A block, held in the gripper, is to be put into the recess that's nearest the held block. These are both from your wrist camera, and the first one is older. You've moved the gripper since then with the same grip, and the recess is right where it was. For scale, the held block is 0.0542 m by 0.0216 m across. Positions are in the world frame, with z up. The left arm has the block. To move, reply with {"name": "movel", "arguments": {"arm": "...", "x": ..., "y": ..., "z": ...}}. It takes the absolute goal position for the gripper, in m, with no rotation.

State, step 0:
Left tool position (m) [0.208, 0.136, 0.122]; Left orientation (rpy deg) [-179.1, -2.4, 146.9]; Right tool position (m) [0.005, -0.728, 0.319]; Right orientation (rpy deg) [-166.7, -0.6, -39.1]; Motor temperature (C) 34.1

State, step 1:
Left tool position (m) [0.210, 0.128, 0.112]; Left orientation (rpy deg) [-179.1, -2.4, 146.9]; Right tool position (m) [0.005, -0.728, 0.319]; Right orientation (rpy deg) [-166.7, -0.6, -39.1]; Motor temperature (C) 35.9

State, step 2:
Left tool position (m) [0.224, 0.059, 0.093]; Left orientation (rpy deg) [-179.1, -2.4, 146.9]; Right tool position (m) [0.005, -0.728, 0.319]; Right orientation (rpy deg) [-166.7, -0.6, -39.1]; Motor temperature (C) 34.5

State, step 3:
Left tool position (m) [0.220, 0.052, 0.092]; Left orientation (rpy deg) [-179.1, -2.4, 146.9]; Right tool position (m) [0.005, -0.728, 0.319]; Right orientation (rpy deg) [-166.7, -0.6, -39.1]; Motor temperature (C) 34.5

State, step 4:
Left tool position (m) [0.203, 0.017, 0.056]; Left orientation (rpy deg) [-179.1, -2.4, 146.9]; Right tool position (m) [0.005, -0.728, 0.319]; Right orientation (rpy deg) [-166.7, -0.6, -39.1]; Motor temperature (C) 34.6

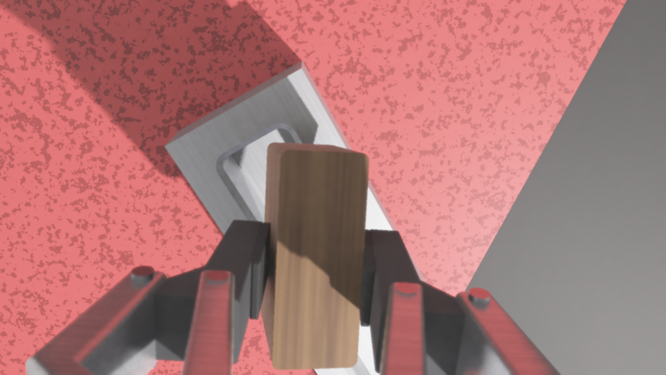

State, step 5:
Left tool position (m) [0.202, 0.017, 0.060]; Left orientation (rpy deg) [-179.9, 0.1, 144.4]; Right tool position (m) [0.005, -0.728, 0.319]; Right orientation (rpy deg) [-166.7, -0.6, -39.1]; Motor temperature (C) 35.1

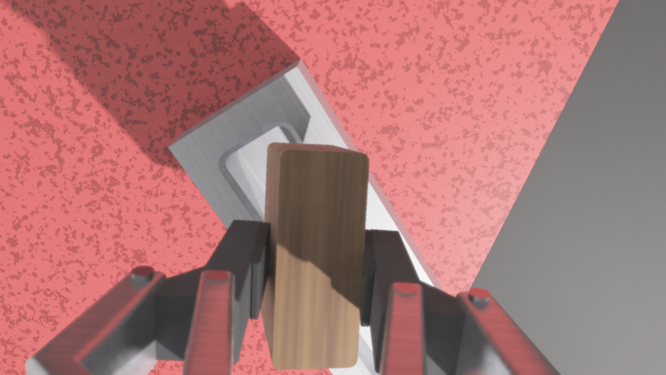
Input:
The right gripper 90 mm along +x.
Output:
{"name": "movel", "arguments": {"arm": "right", "x": 0.095, "y": -0.728, "z": 0.319}}

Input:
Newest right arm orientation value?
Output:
[-166.7, -0.6, -39.1]
